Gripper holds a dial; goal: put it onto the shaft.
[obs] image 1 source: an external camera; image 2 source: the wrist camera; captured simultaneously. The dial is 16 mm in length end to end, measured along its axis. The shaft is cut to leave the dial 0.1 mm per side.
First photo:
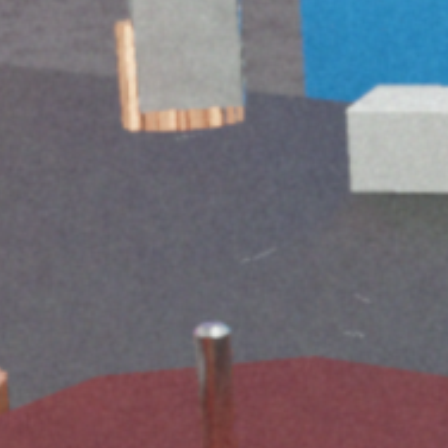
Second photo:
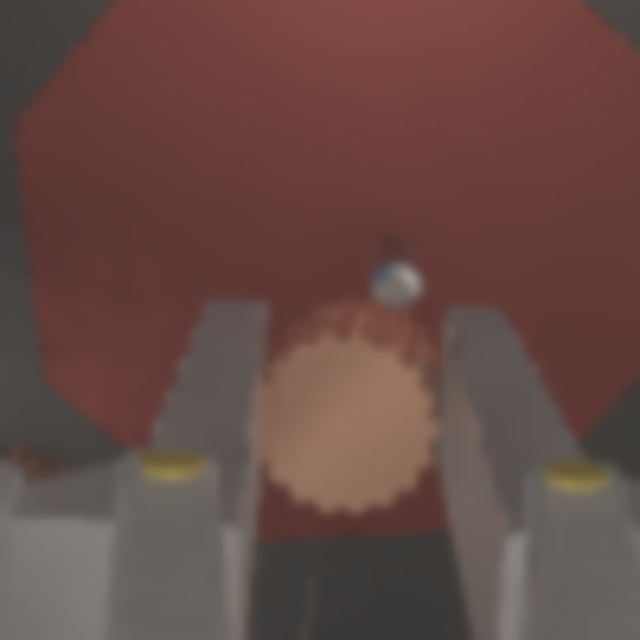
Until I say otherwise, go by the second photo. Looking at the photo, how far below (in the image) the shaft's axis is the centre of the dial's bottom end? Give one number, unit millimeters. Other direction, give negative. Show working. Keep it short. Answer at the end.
Leading end at [361, 379], shaft at [396, 288]
Gap along the axis ≈ 31.4 mm
Pushed straight on, it lands at [363, 305]
Its miss has a component of 17.1 px down in the image
Scale that way ≈ 7.76 px/mm
Offset = 17.1 / 7.76 = 2.2 mm
Answer: 2.2

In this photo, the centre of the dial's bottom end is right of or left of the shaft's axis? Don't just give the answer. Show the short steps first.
Leading end at [361, 379], shaft at [396, 288]
Gap along the axis ≈ 31.4 mm
Pushed straight on, it lands at [363, 305]
Its miss has a component of 32.6 px left
Scale that way ≈ 8.01 px/mm
Offset = 32.6 / 8.01 = 4.1 mm
Answer: left

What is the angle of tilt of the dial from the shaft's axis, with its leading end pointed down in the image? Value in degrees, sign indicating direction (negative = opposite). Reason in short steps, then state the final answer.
Leading end at [361, 379]
10 mm back along its center line: [350, 408]
If it were straight, that would be at [360, 408]
The difference has a component of 0.3 px up in the image
At about 9.34 px/mm, that's 0.3 / 9.34 = 0.0 mm
Its rear end leans asin(0.0 / 10) = 0° that way
Answer: 0

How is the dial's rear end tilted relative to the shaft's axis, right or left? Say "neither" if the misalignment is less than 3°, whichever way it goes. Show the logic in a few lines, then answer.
Leading end at [361, 379]
10 mm back along its center line: [350, 408]
If it were straight, that would be at [360, 408]
The difference has a component of 10.3 px left
At about 9.84 px/mm, that's 10.3 / 9.84 = 1.0 mm
Its rear end leans asin(1.0 / 10) = 6° that way, so its leading end points right
Answer: left

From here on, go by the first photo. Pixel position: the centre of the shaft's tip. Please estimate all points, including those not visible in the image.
[211, 324]

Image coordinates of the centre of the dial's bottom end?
[183, 122]

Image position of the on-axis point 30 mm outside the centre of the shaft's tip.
[198, 136]

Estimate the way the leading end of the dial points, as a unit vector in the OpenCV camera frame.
[0.06, 0.98, 0.17]

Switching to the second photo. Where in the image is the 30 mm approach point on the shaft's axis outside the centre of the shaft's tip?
[399, 356]

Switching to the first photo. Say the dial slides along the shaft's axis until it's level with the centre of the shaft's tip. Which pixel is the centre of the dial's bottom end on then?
[196, 319]
